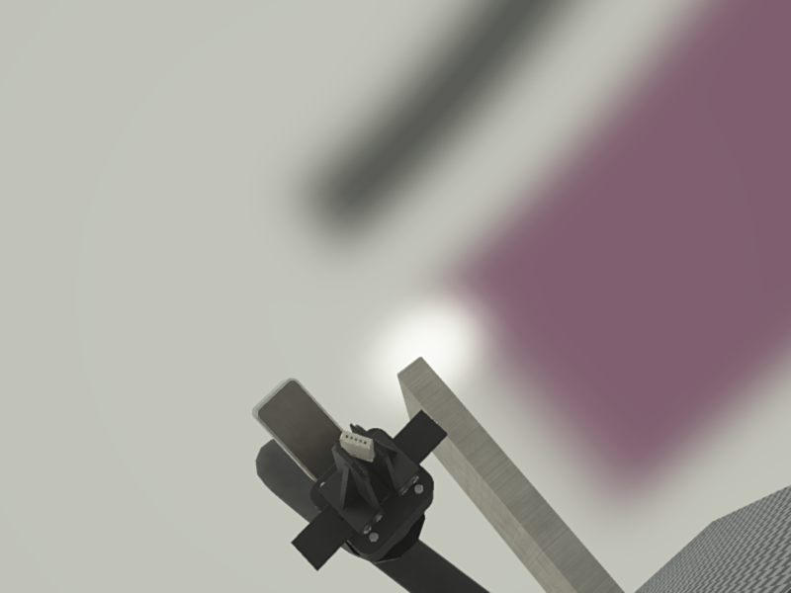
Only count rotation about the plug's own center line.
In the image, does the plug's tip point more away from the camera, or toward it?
toward

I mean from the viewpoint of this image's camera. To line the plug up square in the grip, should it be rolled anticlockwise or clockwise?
clockwise

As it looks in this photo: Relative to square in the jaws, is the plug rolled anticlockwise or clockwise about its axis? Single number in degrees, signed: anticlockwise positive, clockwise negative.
25

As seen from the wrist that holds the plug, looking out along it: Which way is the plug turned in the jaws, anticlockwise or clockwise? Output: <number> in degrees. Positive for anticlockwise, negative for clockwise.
-25
